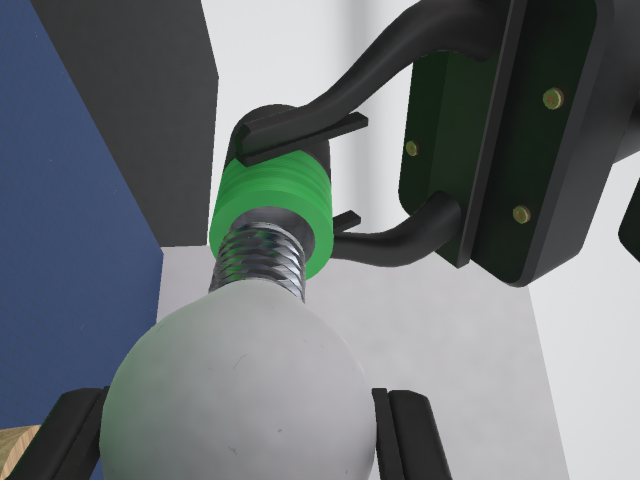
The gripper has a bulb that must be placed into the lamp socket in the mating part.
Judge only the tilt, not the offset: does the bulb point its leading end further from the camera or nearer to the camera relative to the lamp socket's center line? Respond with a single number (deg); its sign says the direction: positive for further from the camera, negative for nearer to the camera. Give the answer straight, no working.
2
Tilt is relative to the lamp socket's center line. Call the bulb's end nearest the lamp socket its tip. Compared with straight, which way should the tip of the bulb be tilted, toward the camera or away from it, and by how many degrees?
Toward the camera, 2°
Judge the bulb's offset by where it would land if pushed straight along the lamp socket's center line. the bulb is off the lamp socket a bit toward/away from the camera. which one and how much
toward, 5.0 mm
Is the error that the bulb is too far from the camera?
No
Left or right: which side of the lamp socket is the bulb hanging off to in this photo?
left
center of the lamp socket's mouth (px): (271, 242)
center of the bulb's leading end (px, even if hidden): (261, 256)
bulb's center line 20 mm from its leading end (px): (253, 331)
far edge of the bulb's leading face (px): (259, 287)
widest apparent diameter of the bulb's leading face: 81 px
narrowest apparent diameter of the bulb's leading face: 64 px
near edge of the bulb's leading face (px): (265, 223)
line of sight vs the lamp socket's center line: 39°
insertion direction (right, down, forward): [-0.01, -0.62, 0.79]
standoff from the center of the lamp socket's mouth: 10.9 mm
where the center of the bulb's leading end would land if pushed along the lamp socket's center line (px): (265, 222)
